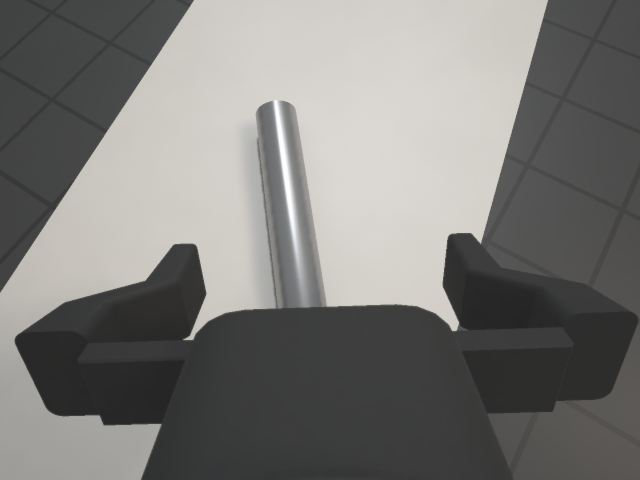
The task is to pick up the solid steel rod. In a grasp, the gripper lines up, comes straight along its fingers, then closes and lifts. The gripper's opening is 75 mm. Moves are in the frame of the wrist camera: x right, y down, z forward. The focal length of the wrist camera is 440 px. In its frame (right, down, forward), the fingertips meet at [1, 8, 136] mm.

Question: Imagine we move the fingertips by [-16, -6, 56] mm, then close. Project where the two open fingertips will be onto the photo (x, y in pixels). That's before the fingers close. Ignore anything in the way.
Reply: [200, 247] and [371, 240]

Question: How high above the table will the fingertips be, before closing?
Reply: 26 mm

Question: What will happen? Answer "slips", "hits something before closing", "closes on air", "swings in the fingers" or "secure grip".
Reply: slips

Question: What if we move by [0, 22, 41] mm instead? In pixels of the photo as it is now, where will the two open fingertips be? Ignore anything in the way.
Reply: [229, 318] and [415, 311]

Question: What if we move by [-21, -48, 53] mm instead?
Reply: [185, 150] and [359, 143]

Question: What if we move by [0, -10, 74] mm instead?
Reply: [243, 239] and [400, 233]

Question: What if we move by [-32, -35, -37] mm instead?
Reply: [13, 126] and [346, 112]
